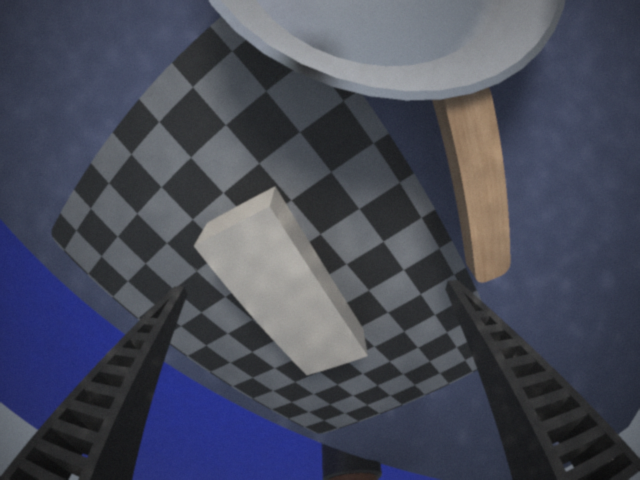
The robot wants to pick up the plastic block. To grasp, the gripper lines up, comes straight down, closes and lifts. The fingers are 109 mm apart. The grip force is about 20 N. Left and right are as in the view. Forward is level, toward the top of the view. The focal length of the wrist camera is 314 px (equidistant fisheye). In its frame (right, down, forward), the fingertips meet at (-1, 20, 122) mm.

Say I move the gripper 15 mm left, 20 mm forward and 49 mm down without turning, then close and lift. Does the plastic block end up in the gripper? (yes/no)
no

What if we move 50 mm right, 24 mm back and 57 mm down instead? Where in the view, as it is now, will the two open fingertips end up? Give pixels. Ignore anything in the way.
(307, 260) and (476, 254)

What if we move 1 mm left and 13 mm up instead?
(173, 311) and (453, 305)

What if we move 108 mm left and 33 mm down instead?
(56, 248) and (207, 246)

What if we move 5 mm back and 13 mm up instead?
(179, 321) and (453, 314)
